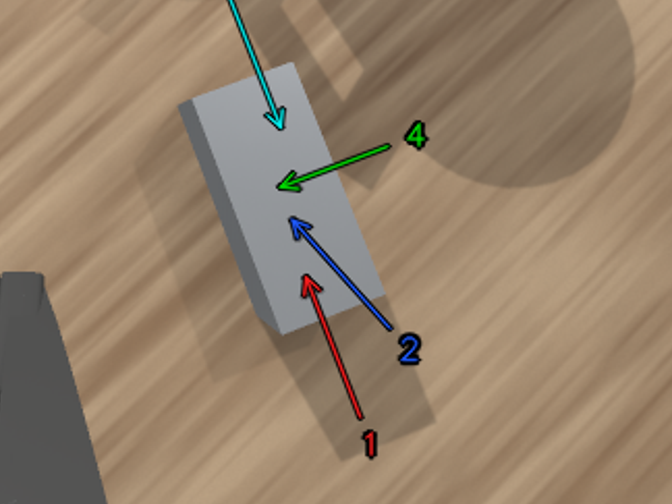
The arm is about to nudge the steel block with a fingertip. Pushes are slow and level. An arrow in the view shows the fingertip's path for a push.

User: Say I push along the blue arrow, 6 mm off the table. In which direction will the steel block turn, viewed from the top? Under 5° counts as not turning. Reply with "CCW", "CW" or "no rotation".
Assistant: no rotation
